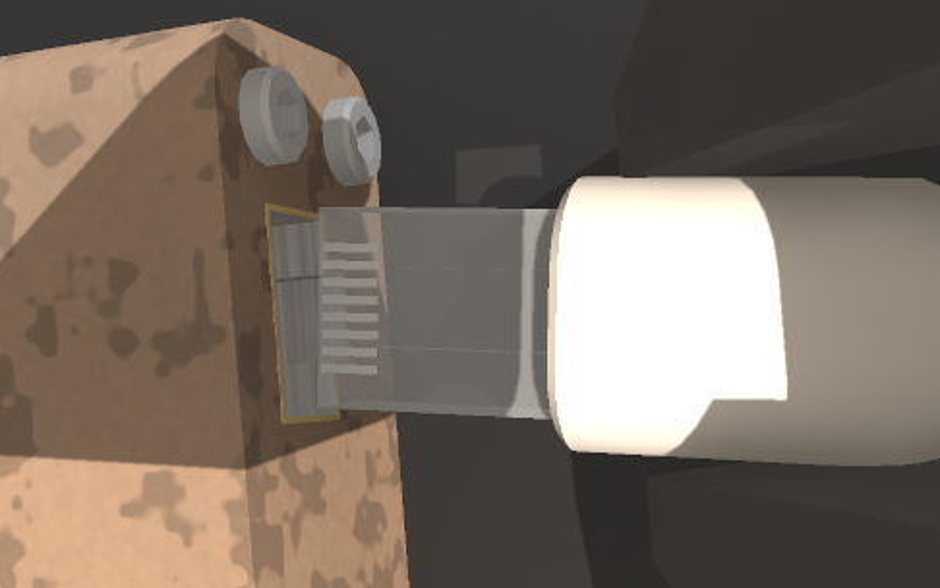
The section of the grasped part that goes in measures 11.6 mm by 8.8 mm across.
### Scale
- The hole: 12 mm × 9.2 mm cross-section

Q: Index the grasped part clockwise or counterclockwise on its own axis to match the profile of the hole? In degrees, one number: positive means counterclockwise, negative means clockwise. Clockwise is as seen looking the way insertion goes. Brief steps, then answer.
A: Across its tip, its midline runs from [336, 403] to [339, 209]
Matched to the hole, that would run from [335, 403] to [340, 209]
So it's rolled about 2° counterclockwise
Final answer: -2

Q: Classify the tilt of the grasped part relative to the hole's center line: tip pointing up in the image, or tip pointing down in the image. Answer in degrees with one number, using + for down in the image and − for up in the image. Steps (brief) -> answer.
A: Tip at [338, 307]
30 mm back along its center line: [844, 322]
If it were straight, that would be at [842, 257]
The difference has a component of 65.3 px down in the image
At about 18.44 px/mm, that's 65.3 / 18.44 = 3.5 mm
Its rear end leans asin(3.5 / 30) = 7° that way, so its tip points up in the image
Final answer: -7

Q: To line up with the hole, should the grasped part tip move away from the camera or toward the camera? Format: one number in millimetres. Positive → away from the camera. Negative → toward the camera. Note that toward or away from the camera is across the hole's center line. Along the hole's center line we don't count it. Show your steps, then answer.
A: Tip at [338, 307], hole at [303, 315]
Gap along the axis ≈ 1.9 mm
Pushed straight in, it lands at [309, 309]
Its miss has a component of 6.5 px away from the camera
Scale that way ≈ 7.38 px/mm
Offset = 6.5 / 7.38 = 0.9 mm
Final answer: -0.9

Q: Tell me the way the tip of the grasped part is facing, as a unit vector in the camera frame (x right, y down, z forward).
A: [-0.96, -0.05, 0.28]

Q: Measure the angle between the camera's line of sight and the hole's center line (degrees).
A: 64 degrees

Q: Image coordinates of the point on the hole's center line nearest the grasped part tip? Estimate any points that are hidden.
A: [332, 312]
